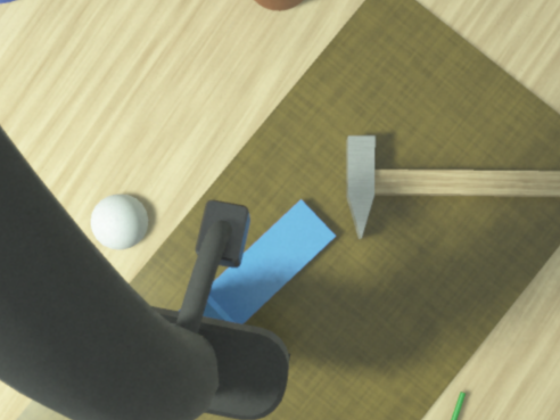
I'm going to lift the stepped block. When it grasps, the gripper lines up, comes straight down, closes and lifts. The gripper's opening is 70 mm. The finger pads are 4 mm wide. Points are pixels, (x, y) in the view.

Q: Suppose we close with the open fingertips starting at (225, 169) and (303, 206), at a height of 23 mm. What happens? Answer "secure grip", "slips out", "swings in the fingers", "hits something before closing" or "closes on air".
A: closes on air
